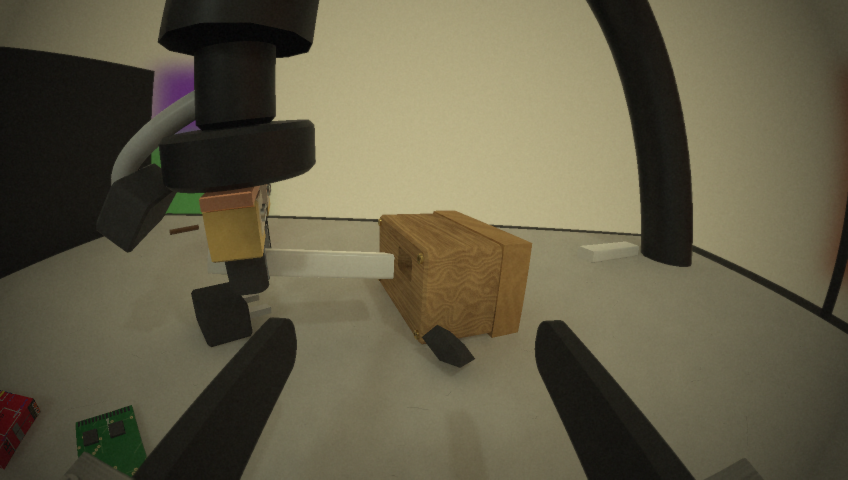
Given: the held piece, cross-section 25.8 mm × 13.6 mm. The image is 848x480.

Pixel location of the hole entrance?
(404, 263)
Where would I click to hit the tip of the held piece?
(387, 265)
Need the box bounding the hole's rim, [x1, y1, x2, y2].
[397, 245, 412, 283]
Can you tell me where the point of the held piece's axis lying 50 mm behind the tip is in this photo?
(300, 262)
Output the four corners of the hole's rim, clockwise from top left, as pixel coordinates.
(398, 245), (412, 258), (411, 283), (397, 267)
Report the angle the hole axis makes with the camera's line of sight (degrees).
73°
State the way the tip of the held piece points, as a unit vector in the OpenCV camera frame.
[0.94, 0.04, 0.34]
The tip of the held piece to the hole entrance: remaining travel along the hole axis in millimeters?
10.8 mm
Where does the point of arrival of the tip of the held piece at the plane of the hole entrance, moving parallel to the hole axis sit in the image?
(405, 263)
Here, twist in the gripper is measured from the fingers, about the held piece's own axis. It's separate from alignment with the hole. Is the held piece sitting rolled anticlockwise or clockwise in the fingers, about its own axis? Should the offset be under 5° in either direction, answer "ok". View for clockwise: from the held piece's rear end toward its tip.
anticlockwise
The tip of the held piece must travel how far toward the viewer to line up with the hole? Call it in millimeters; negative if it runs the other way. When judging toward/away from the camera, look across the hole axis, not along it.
-2.0
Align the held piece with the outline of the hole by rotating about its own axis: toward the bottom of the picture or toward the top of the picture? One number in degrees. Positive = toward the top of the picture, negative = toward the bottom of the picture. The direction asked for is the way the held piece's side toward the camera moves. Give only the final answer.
-14
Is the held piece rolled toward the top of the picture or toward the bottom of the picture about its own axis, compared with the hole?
up
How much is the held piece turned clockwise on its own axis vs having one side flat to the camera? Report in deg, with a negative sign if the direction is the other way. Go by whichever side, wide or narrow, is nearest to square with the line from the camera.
4
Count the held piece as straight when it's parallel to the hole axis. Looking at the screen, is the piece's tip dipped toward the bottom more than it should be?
Yes
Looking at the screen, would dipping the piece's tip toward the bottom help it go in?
No
